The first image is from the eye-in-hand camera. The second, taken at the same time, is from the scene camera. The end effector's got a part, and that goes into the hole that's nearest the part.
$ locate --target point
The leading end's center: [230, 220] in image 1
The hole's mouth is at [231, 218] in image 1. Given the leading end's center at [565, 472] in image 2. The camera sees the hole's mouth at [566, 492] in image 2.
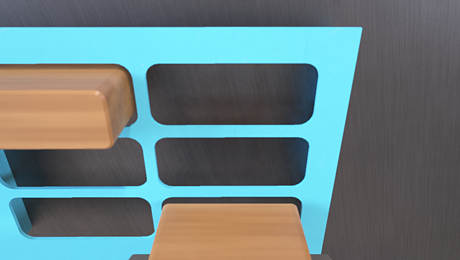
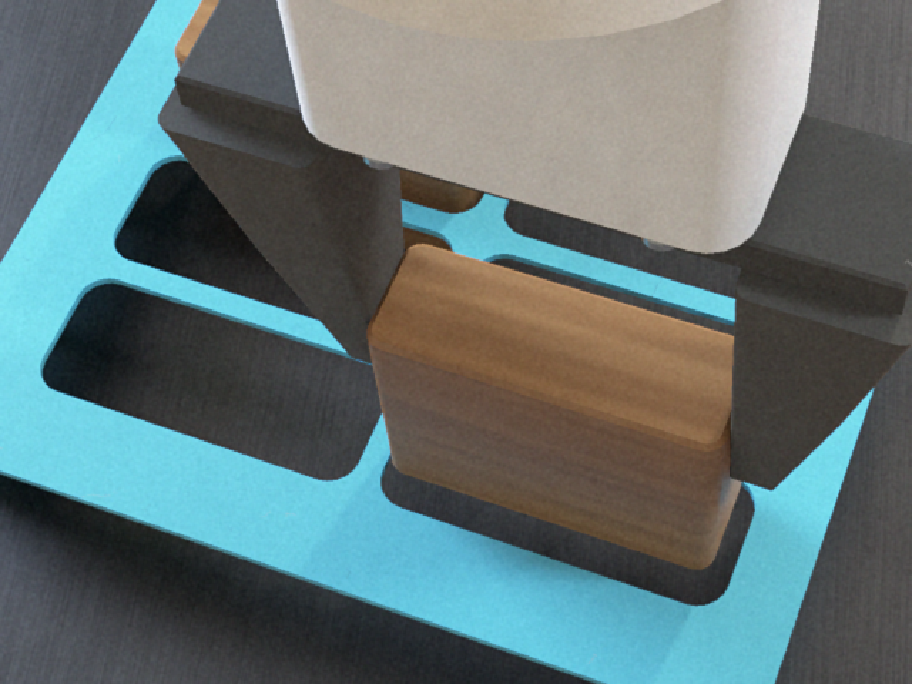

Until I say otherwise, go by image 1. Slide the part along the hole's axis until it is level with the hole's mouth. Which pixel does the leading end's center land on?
[229, 215]

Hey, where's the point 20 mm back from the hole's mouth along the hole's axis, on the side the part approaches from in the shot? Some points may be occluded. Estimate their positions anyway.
[232, 258]

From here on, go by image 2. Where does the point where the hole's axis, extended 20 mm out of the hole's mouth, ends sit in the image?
[564, 431]

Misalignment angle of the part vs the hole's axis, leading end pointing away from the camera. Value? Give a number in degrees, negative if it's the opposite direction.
0

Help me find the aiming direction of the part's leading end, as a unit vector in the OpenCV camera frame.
[0.07, 0.51, 0.86]

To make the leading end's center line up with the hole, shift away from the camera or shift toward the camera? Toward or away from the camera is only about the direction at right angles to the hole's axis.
Toward

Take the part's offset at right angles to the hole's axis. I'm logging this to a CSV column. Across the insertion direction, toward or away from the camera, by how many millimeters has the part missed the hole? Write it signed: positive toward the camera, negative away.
-2

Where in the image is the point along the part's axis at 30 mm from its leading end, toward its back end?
[561, 376]

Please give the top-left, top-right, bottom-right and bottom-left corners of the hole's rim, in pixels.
[425, 377], [764, 486], [718, 615], [370, 497]

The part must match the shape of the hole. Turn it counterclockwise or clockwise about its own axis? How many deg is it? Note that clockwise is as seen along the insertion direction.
0°

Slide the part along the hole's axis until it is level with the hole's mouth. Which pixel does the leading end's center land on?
[565, 480]

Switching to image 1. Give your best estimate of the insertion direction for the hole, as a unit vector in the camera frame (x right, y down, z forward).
[-0.01, -0.46, 0.89]

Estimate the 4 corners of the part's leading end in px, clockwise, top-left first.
[164, 203], [295, 203], [291, 235], [168, 235]

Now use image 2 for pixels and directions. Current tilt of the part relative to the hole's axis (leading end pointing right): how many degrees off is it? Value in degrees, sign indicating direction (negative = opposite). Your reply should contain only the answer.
0

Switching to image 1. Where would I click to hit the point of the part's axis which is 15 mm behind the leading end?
[230, 249]

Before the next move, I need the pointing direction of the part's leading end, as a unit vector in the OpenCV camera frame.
[0.00, -0.46, 0.89]

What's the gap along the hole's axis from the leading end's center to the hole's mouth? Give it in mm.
3 mm
